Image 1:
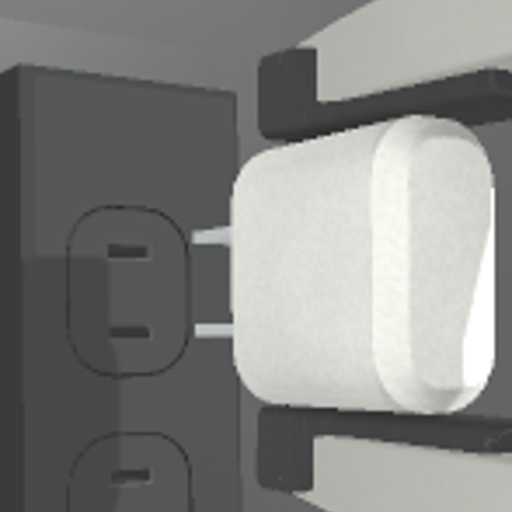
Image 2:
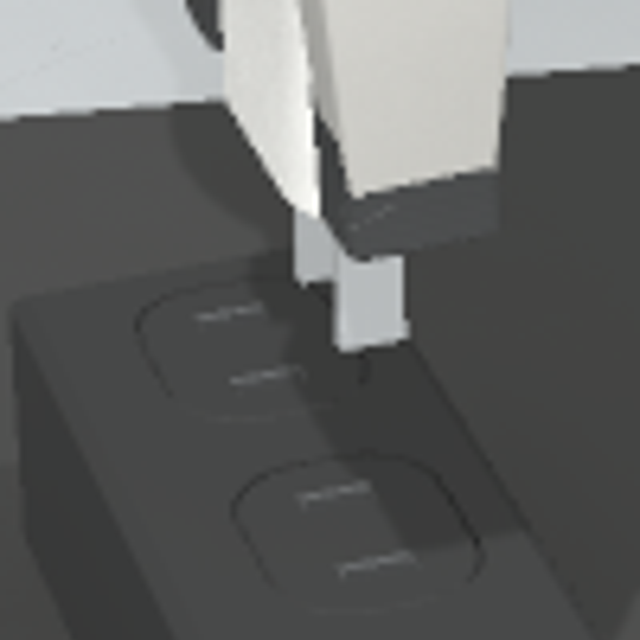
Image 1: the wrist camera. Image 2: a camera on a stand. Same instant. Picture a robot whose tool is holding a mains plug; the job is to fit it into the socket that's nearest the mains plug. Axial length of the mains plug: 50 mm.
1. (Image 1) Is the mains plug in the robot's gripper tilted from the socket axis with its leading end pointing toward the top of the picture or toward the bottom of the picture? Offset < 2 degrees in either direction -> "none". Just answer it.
none

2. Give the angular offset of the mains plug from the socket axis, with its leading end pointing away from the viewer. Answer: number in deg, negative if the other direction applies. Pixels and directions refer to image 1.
0

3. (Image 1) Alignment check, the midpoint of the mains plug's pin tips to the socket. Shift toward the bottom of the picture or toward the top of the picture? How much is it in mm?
0 mm
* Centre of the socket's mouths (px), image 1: (130, 291)
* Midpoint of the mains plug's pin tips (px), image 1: (212, 284)
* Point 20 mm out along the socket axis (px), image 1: (193, 286)
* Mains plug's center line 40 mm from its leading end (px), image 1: (393, 268)
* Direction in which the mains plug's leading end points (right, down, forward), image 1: [-0.58, 0.00, 0.81]
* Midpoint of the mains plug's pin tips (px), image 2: (350, 309)
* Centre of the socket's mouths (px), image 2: (357, 531)
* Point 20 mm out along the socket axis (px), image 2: (351, 357)
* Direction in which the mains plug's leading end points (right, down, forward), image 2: [0.06, 0.89, 0.44]
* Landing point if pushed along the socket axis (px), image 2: (357, 531)
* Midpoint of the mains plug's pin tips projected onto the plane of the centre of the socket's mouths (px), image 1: (130, 291)
